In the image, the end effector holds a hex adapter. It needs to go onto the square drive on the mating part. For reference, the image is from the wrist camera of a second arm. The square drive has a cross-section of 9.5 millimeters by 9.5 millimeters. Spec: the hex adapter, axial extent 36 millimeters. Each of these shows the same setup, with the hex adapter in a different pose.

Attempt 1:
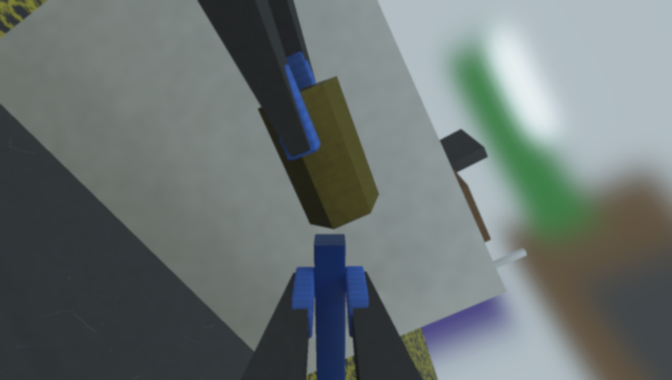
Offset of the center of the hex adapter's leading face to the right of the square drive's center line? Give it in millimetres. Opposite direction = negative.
+5
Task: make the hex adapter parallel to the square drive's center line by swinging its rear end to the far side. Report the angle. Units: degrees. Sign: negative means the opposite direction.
+7
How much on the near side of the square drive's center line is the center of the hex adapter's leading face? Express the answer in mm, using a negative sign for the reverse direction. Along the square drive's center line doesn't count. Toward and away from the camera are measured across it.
0
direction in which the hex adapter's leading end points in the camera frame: [0.35, 0.87, 0.35]
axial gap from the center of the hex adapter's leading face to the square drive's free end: 9 mm

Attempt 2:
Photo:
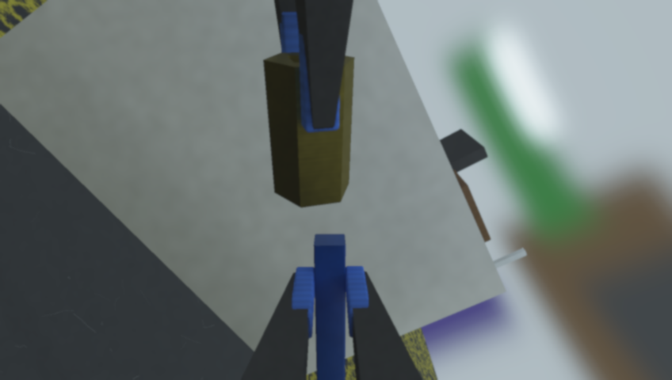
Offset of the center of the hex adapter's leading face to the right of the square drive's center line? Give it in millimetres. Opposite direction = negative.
-5
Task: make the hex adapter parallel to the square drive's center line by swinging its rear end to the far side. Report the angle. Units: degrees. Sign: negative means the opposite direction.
+16
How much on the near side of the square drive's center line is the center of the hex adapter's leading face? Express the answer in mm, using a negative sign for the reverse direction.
-1
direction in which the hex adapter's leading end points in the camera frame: [-0.02, 0.86, 0.52]
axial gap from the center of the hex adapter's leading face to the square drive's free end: 16 mm

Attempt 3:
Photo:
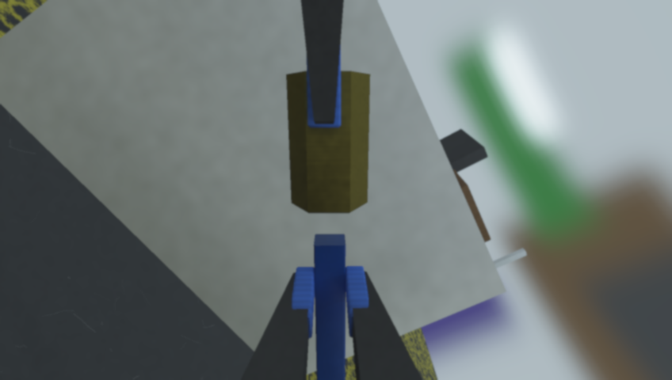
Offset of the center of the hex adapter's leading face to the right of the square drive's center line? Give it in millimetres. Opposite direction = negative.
0
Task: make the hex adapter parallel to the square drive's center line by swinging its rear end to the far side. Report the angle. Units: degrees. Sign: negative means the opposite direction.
0
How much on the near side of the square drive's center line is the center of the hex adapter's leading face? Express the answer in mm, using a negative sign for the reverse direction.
0
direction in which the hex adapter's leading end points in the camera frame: [0.00, 0.96, 0.27]
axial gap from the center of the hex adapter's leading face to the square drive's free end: 11 mm

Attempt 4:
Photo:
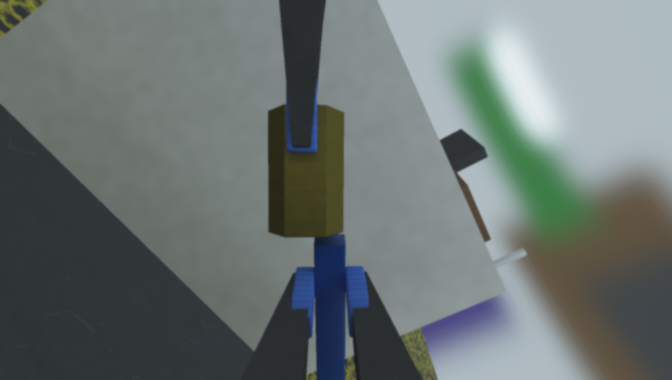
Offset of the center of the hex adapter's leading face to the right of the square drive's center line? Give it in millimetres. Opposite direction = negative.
-7
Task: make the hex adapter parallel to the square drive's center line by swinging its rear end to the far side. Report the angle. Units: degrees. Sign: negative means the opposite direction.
-13
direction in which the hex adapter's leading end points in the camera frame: [-0.01, 1.00, 0.05]
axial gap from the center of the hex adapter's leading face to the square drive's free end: 2 mm

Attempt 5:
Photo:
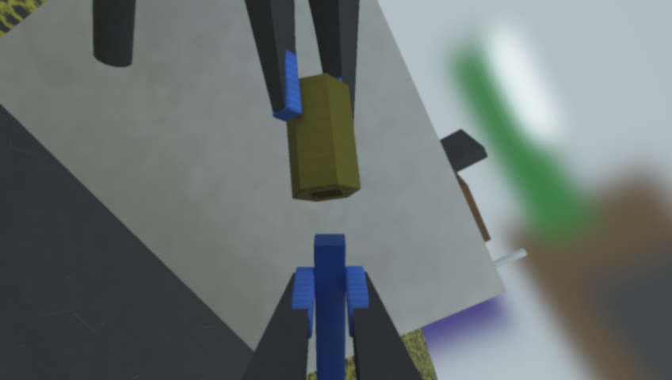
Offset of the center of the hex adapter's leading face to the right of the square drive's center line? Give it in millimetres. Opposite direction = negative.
-1
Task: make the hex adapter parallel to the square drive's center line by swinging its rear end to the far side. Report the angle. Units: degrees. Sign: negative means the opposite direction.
-28
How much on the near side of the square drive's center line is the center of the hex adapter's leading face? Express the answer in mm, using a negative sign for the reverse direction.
-9
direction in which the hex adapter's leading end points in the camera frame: [0.10, 0.97, -0.21]
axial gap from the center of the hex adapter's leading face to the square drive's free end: 12 mm

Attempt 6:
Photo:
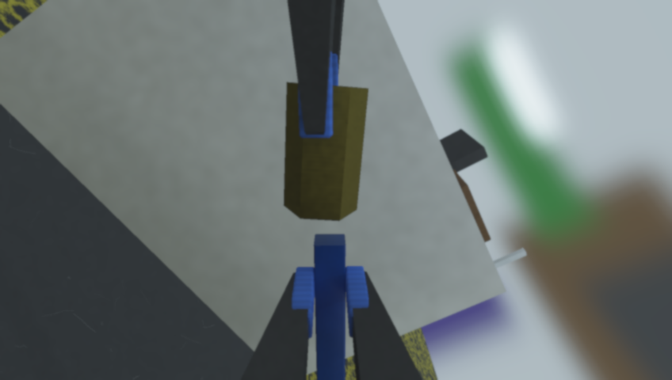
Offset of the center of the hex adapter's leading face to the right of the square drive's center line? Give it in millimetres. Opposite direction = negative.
-3
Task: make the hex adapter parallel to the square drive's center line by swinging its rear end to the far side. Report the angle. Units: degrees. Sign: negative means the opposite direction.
+3
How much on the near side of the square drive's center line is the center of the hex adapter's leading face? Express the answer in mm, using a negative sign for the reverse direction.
-4
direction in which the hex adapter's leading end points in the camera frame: [-0.07, 0.95, 0.32]
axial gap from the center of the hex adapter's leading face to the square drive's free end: 9 mm

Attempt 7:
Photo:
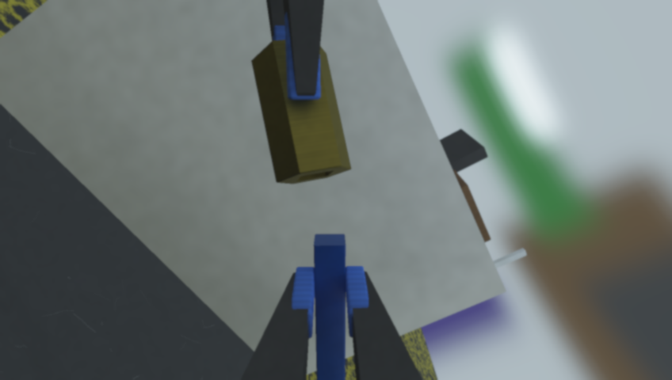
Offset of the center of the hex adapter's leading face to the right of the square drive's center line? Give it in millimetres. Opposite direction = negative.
-4
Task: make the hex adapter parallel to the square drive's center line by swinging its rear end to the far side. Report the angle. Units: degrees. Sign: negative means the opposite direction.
-19
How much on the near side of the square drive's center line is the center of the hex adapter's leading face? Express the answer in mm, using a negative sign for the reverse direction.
0
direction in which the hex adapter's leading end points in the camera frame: [0.21, 0.98, -0.05]
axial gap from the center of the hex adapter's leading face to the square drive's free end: 20 mm

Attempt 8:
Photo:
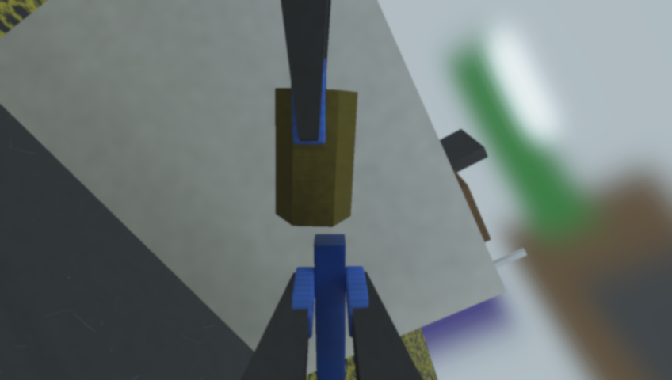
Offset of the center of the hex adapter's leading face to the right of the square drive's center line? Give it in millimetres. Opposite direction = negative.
-5
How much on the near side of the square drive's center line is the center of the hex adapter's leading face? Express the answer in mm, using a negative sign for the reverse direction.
-1
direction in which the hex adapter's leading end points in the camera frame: [-0.04, 0.96, 0.27]
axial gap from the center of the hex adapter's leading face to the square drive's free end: 7 mm
